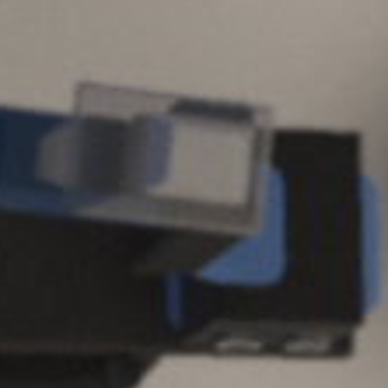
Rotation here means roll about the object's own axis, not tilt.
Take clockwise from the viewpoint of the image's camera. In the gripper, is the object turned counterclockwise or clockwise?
Clockwise
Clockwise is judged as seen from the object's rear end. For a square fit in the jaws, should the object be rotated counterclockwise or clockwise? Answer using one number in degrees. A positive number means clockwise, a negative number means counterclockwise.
4
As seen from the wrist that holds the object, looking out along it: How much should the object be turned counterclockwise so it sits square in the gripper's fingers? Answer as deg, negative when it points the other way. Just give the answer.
-4
